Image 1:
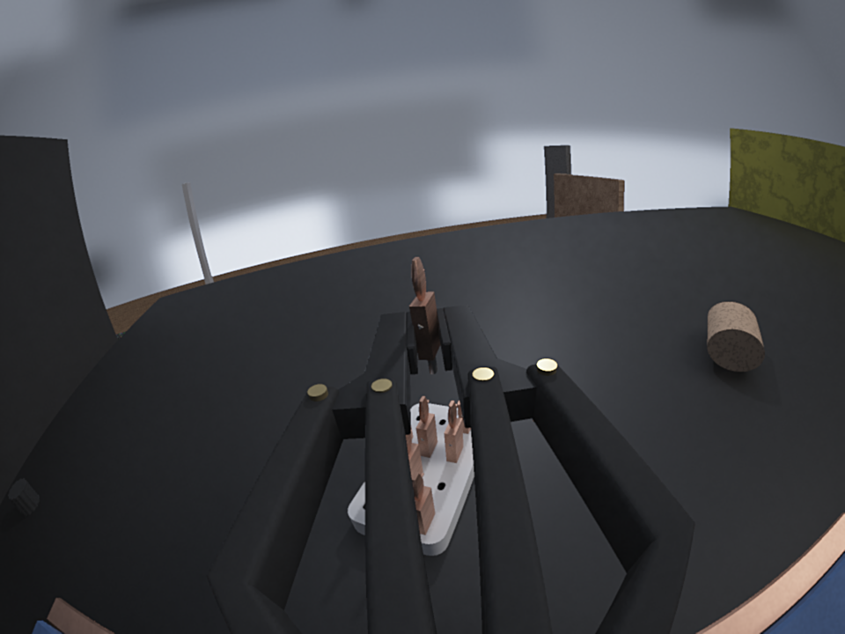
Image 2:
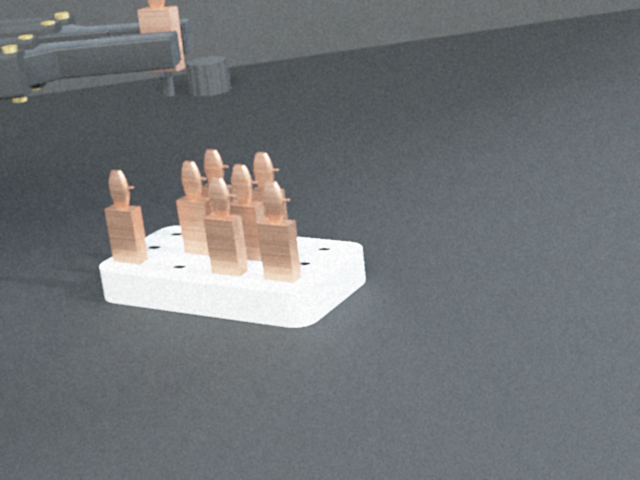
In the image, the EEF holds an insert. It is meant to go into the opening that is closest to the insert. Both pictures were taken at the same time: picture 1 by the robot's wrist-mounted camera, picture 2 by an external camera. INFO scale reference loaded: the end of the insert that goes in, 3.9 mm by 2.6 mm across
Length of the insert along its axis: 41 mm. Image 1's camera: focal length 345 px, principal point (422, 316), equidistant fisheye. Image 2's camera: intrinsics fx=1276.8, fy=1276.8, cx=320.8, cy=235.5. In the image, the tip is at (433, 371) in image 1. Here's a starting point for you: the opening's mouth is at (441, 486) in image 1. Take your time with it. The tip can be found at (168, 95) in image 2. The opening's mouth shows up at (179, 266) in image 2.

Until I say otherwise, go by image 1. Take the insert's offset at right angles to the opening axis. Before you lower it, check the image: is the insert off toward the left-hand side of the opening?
No
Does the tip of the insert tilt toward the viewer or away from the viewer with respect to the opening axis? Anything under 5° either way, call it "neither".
neither
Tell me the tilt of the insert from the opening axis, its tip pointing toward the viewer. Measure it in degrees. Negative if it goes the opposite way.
0.4
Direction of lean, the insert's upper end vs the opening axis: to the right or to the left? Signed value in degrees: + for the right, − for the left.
-2.5
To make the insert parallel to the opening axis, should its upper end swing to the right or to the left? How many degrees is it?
right, 2.5°
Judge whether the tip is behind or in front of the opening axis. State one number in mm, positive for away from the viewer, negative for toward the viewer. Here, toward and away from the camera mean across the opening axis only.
5.7
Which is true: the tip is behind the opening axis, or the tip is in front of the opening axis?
behind
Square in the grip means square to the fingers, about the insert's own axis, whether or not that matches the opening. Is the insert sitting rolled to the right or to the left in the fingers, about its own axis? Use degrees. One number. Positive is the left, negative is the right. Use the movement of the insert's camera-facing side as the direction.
17.8
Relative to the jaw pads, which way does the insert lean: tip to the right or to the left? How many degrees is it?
right, 2.5°
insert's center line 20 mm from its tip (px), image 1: (425, 320)
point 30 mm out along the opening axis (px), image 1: (436, 440)
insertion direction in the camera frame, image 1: [0.10, 0.90, 0.42]
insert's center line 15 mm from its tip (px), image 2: (162, 48)
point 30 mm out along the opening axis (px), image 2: (166, 181)
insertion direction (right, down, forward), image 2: [0.11, 0.93, 0.34]
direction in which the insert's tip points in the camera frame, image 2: [0.09, 0.95, 0.30]
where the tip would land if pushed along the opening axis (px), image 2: (194, 267)
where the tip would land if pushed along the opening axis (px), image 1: (444, 476)
